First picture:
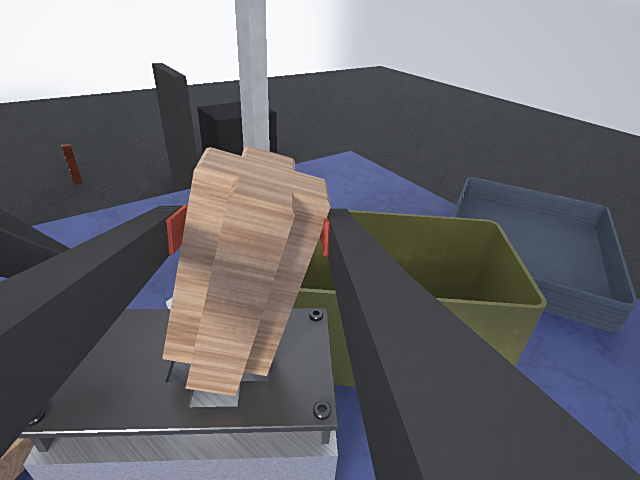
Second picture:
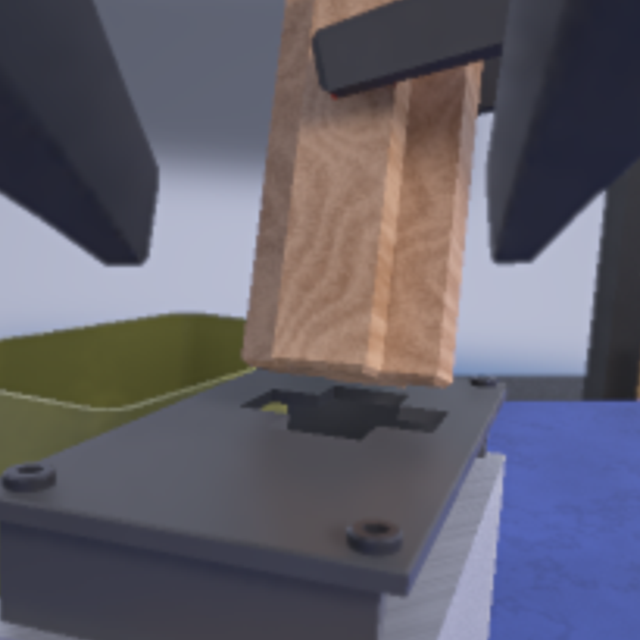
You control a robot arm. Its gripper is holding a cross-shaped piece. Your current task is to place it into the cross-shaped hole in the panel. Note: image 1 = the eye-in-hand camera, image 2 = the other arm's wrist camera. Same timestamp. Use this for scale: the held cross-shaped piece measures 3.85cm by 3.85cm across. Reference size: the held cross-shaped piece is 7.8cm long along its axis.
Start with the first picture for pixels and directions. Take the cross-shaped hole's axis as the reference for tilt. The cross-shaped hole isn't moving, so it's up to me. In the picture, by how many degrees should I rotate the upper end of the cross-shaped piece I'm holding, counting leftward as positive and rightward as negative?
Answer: 15.3°

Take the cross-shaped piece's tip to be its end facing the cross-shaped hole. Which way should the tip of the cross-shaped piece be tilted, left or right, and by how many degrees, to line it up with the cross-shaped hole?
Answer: Right, 15.3 degrees

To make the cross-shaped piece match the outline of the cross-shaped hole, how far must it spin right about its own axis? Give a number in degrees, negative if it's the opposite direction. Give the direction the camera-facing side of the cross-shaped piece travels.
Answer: 0.3
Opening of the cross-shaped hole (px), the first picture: [220, 362]
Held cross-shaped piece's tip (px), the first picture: [219, 351]
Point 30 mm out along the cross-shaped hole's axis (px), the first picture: [213, 307]
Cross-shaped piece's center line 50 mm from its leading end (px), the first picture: [246, 249]
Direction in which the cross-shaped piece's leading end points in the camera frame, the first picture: [-0.31, 0.81, 0.49]
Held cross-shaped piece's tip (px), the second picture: [348, 377]
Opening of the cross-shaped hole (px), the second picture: [346, 409]
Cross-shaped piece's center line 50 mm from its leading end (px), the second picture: [375, 132]
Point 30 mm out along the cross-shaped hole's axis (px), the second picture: [355, 257]
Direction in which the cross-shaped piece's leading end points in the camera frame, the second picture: [-0.10, 0.99, -0.10]
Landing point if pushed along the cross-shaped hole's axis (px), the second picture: [346, 409]
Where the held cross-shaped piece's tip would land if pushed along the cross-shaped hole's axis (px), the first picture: [220, 362]
